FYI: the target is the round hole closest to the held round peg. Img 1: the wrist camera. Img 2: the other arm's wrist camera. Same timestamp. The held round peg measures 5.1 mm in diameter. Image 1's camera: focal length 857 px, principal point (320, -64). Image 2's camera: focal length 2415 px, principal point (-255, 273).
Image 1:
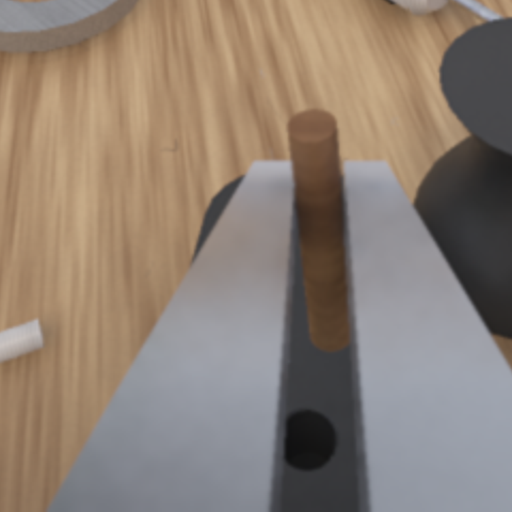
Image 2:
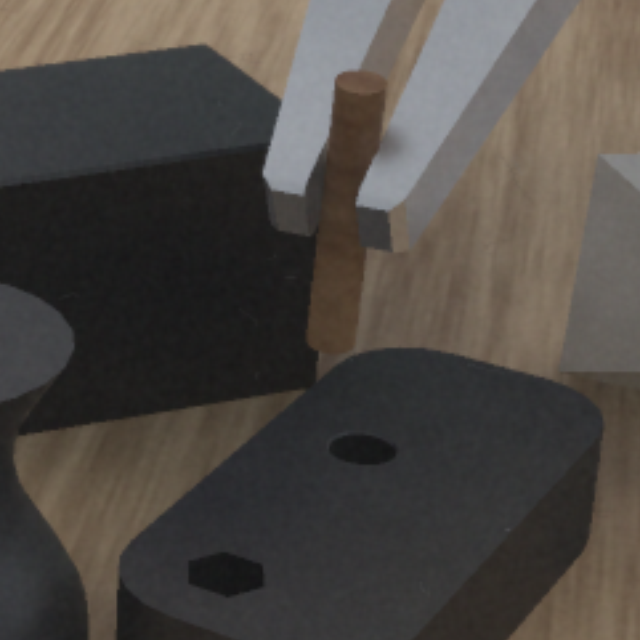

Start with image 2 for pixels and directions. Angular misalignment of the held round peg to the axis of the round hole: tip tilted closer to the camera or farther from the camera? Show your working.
Tip at (330, 340)
30 mm back along its center line: (360, 92)
If it were straight, that would be at (350, 76)
The difference has a component of 12.7 px closer to the camera
At about 3.49 px/mm, that's 12.7 / 3.49 = 3.6 mm
Its tail end leans asin(3.6 / 30) = 7° that way, so its tip points farther from the camera
So: farther
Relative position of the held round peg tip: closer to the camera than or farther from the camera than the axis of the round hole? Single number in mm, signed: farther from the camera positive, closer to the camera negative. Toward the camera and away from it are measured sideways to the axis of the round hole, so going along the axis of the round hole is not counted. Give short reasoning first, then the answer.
Image 2: tip at (330, 340), round hole at (362, 447)
Image 1: tip at (331, 332), round hole at (307, 438)
Let g be the gap along the axis, d the offset away from image 2's camera, and s the offset to the right in image 2
s ≈ -4.2 mm
In image 2 it looks 11.0 mm out along the axis: 0.88 g + 0.48 d = 11.0
In image 1 it looks 10.7 mm out along the axis: 0.44 g - 0.87 d - 0.24 s = 10.7
Solving: g = 14.6 mm, d = -3.8 mm
So: -3.8
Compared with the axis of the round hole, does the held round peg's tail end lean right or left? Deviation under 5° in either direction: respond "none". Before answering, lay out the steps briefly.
Tip at (330, 340)
30 mm back along its center line: (360, 92)
If it were straight, that would be at (350, 76)
The difference has a component of 11.0 px right
At about 10.22 px/mm, that's 11.0 / 10.22 = 1.1 mm
Its tail end leans asin(1.1 / 30) = 2° that way, so its tip points left
So: none
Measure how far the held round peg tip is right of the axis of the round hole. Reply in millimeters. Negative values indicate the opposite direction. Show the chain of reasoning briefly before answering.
Tip at (330, 340), round hole at (362, 447)
Gap along the axis ≈ 14.7 mm
Pushed straight in, it lands at (321, 460)
Its miss has a component of 39.3 px left
Scale that way ≈ 9.39 px/mm
Offset = 39.3 / 9.39 = 4.2 mm
So: -4.2
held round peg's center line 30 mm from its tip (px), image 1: (312, 134)
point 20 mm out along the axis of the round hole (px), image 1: (306, 345)
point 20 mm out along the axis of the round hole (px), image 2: (375, 283)
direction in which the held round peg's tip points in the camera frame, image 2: [0.03, 0.84, 0.53]
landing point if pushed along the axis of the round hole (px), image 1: (330, 398)
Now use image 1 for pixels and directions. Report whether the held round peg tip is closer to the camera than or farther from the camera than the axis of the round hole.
farther
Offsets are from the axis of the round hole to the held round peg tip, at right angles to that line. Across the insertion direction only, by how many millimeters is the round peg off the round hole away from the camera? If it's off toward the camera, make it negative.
+4.8 mm
